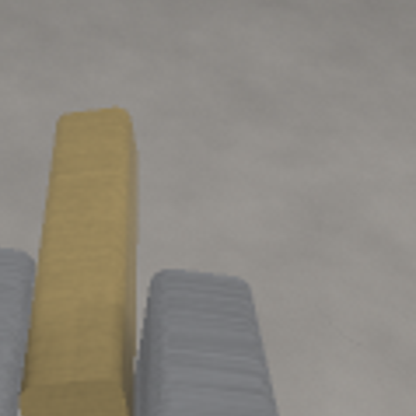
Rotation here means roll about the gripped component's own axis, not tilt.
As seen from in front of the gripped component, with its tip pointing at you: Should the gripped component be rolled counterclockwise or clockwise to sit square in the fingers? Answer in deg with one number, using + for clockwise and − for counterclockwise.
-16.4
